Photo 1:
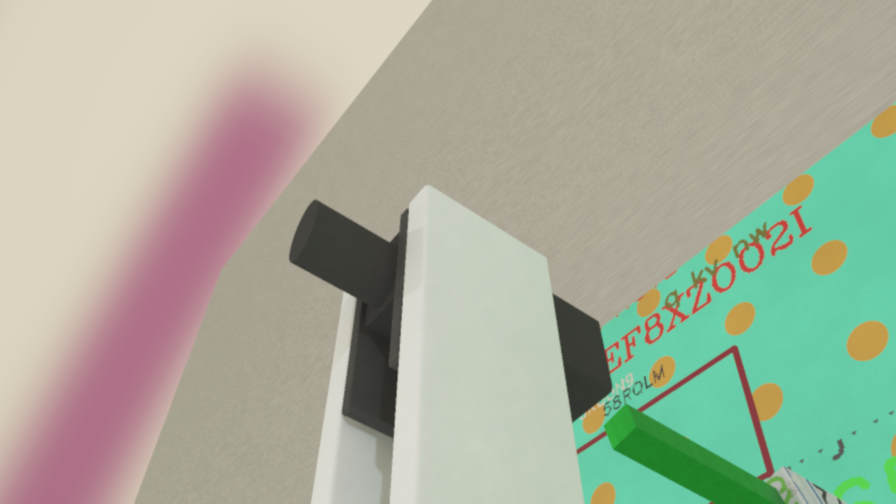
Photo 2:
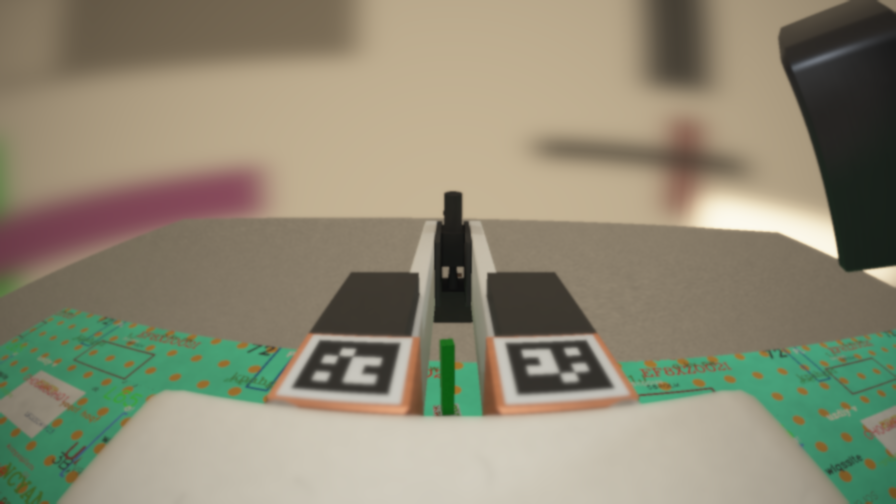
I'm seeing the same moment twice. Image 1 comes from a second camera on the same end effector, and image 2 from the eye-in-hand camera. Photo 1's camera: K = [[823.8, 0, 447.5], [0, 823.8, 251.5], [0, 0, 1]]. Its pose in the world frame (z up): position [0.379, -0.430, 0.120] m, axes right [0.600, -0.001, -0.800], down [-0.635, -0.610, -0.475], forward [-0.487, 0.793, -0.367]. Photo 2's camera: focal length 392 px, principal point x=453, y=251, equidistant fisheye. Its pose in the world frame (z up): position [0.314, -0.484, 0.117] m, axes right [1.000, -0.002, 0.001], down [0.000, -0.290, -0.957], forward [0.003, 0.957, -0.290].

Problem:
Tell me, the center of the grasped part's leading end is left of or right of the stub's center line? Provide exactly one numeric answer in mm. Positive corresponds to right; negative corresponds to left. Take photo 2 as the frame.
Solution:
+2
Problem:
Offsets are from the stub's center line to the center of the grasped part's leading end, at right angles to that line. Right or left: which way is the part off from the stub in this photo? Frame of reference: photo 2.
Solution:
It's off to the right.
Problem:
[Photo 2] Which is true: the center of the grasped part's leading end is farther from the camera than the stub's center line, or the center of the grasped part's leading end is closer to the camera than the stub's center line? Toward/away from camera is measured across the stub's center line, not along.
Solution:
Farther
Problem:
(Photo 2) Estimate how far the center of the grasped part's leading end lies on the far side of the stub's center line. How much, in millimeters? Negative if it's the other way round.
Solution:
+1
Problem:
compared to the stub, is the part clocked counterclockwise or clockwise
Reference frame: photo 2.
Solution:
clockwise
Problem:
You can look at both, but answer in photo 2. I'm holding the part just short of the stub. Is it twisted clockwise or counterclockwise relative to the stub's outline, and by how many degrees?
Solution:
Clockwise, 9.6 degrees.
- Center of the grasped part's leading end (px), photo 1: x=572, y=381
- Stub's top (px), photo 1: x=619, y=426
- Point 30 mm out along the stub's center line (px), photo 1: x=476, y=347
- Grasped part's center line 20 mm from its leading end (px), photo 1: x=473, y=325
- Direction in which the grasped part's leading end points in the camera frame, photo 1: [0.80, 0.48, 0.37]
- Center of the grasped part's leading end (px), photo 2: x=452, y=314
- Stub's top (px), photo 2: x=447, y=342
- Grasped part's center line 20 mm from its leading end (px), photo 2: x=452, y=268
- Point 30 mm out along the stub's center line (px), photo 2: x=446, y=275
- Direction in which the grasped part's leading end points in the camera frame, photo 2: [0.00, 0.96, 0.29]
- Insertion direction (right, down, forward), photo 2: [0.00, 0.96, 0.29]
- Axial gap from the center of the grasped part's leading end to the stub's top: 12 mm
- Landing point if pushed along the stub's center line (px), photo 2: x=452, y=340
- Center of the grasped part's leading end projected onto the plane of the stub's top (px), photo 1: x=628, y=413
